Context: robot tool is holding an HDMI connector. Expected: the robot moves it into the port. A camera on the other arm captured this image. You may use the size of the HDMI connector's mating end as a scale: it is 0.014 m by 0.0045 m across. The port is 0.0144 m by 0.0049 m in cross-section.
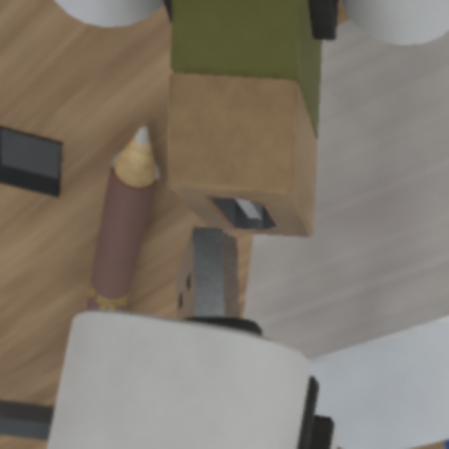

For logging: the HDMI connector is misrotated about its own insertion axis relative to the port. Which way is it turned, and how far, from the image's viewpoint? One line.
clockwise 19.2 degrees
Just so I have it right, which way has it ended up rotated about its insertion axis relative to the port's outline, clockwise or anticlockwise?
Clockwise
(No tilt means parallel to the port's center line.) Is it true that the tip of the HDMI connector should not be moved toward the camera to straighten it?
No
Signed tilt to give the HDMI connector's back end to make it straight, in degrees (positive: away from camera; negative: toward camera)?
+9.7°
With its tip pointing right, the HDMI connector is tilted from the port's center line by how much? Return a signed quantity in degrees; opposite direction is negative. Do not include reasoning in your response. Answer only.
-3.7
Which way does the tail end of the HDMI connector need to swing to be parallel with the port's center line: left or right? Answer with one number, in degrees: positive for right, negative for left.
-3.7
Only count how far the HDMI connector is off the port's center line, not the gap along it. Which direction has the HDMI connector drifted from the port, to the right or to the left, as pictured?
It has drifted to the left.
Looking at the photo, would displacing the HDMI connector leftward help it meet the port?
No
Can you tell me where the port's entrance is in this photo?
[246, 214]
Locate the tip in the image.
[206, 251]
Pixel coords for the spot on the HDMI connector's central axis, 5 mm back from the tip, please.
[207, 300]
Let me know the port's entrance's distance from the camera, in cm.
10.9 cm
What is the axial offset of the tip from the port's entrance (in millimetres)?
4.0
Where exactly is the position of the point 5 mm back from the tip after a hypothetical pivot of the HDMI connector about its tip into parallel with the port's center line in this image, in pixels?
[204, 301]
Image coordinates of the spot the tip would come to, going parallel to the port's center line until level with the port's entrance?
[208, 211]
